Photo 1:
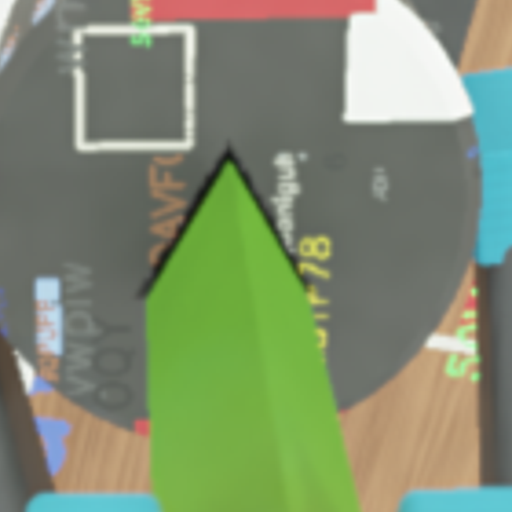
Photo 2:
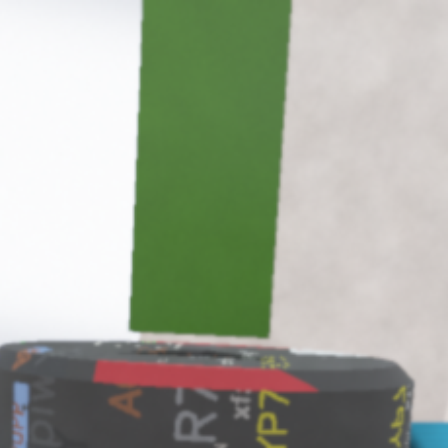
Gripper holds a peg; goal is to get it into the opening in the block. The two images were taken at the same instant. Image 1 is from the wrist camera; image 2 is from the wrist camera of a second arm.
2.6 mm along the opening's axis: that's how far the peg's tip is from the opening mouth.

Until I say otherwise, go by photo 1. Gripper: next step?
It's lined up and straight, so slide it straight in.
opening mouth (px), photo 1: (227, 246)
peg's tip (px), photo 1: (228, 254)
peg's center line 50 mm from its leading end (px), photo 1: (256, 449)
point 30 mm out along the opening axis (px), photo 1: (241, 349)
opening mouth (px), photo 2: (199, 354)
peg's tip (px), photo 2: (200, 334)
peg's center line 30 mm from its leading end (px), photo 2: (213, 88)
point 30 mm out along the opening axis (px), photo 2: (212, 110)
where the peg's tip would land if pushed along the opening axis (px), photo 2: (199, 354)
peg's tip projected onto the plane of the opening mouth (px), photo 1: (227, 246)
